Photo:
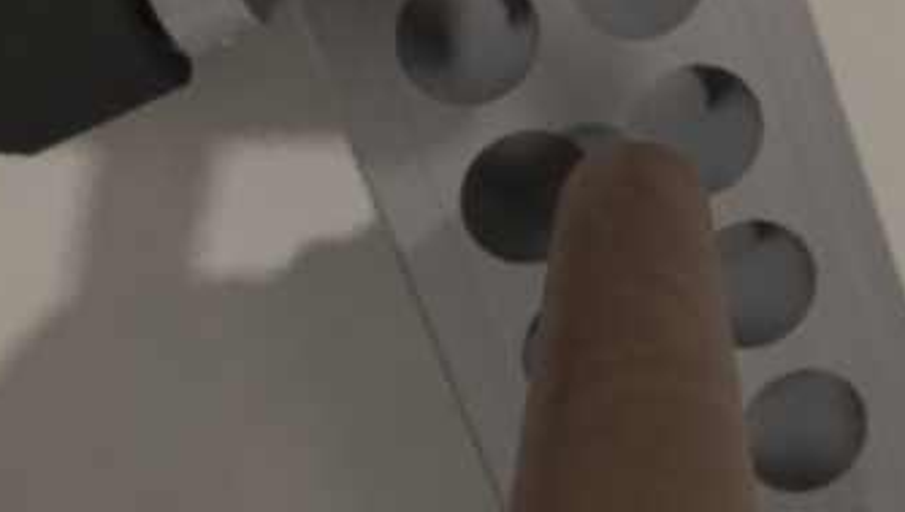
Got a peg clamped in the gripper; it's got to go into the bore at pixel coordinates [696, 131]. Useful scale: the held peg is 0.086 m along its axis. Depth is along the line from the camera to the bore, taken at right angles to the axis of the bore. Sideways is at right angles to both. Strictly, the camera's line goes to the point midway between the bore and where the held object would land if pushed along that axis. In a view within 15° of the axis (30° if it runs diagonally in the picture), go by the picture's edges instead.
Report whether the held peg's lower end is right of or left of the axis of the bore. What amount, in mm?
Left, 9.8 mm
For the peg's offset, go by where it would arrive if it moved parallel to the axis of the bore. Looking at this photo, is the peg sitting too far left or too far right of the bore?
It's sitting too far left.
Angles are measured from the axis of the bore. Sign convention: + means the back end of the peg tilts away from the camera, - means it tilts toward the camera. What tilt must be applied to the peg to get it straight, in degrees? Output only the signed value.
+6
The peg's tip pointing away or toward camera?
away
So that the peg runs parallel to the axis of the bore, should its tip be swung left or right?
Left
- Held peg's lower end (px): (633,216)
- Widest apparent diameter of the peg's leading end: 155 px
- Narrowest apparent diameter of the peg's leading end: 150 px
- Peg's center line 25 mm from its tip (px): (633,324)
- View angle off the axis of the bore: 22°
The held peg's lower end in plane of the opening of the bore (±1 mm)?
No
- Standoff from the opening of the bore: 18.3 mm
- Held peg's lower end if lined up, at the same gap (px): (733,192)
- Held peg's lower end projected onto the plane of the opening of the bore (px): (607,152)
